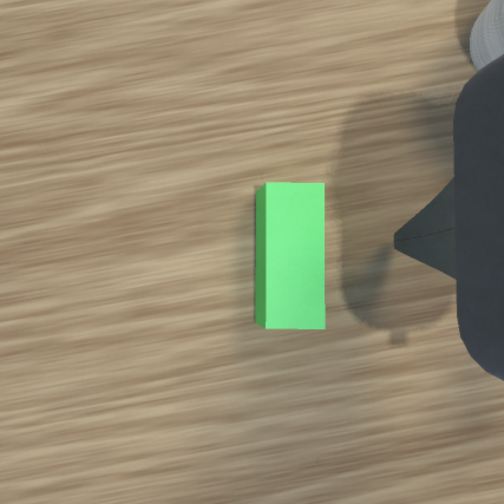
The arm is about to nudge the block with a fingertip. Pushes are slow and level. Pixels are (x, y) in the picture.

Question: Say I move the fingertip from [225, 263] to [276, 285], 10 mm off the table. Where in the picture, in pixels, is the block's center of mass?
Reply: [288, 256]

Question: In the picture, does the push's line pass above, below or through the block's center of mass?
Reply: Below it

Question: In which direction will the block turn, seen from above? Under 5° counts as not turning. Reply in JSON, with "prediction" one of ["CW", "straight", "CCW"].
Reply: {"prediction": "CCW"}
